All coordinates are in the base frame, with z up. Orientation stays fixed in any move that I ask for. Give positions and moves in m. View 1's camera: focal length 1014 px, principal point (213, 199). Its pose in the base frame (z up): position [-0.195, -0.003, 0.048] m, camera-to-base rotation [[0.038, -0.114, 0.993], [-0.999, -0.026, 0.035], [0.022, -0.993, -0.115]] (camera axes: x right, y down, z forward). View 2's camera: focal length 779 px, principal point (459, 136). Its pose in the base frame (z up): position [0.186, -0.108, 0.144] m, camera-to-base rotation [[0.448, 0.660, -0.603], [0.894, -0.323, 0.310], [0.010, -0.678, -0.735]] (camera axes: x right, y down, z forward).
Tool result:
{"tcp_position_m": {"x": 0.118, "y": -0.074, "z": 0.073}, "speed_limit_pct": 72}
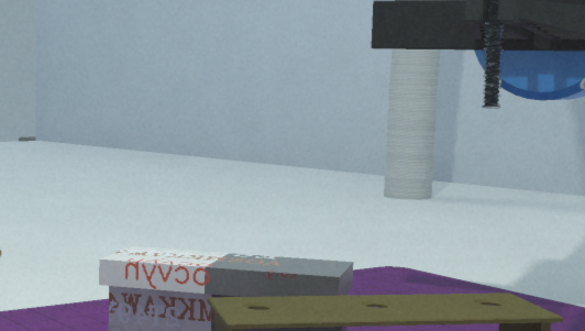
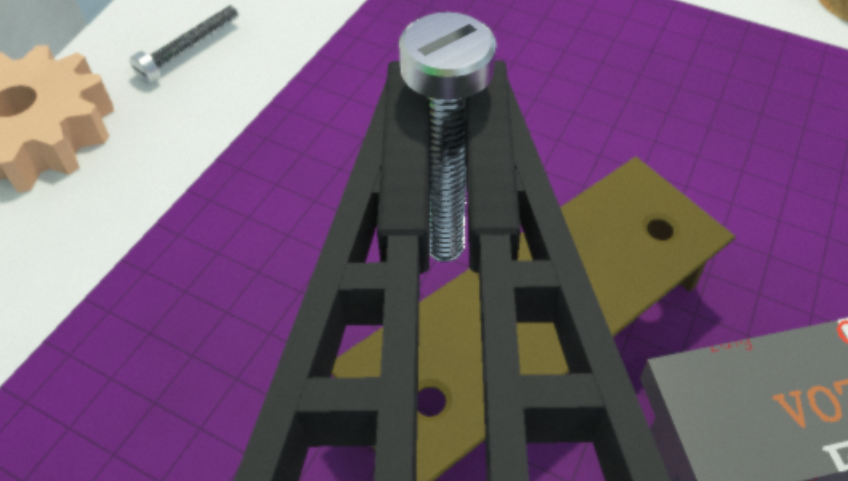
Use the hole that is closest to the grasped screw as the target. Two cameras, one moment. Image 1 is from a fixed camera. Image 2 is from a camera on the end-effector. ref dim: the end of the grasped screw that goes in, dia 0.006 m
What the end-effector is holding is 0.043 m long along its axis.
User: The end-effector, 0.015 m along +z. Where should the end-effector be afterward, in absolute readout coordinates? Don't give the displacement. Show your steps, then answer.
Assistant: Now at {"x": 0.118, "y": -0.074, "z": 0.073}
Move by {"x": 0.000, "y": 0.000, "z": 0.015}
x: 0.118 + 0.000 = 0.118
y: -0.074 + 0.000 = -0.074
z: 0.073 + 0.015 = 0.088
Answer: {"x": 0.118, "y": -0.074, "z": 0.088}
